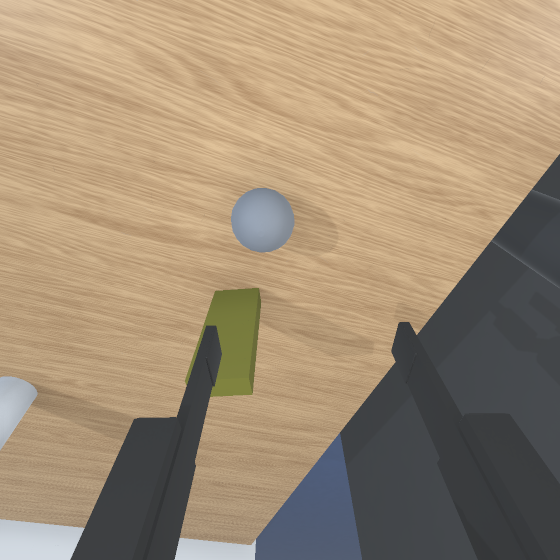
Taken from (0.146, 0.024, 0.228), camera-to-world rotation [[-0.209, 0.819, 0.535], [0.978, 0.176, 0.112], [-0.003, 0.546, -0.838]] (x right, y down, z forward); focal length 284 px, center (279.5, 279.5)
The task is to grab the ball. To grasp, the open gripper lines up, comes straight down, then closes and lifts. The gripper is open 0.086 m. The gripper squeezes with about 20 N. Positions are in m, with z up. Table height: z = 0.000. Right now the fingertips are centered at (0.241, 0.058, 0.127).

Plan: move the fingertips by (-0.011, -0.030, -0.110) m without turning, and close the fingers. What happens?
It's held firmly, and lifts cleanly.

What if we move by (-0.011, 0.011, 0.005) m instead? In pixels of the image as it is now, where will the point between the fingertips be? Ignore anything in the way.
(337, 333)

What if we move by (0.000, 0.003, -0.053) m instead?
(304, 280)

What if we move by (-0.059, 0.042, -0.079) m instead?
(385, 192)

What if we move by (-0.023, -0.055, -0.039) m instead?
(214, 241)
